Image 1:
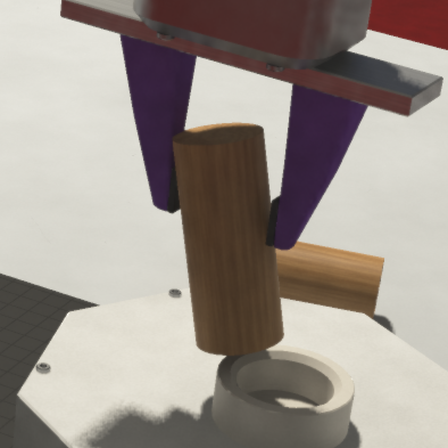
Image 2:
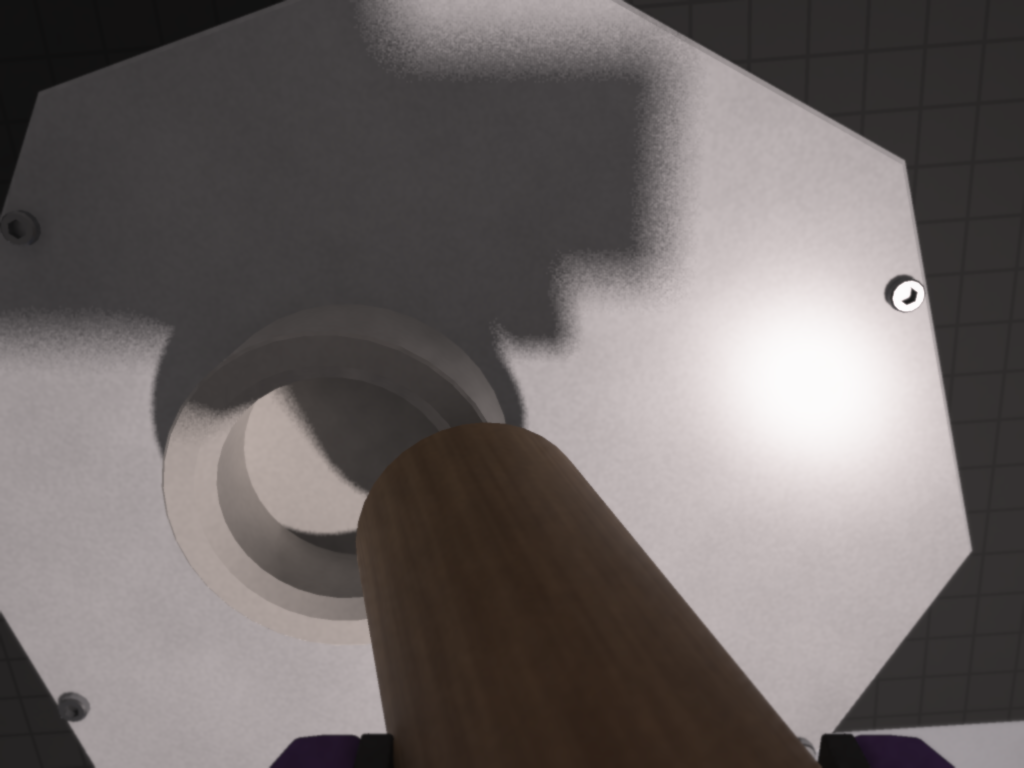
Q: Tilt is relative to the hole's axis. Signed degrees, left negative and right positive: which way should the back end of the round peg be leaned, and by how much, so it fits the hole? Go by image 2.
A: -14°
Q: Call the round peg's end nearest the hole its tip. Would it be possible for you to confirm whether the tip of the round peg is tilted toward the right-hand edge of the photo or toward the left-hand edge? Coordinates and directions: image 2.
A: It is tilted toward the left-hand edge.
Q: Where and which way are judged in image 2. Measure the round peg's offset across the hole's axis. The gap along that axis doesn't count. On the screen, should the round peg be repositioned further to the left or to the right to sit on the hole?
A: It should be repositioned further to the left.
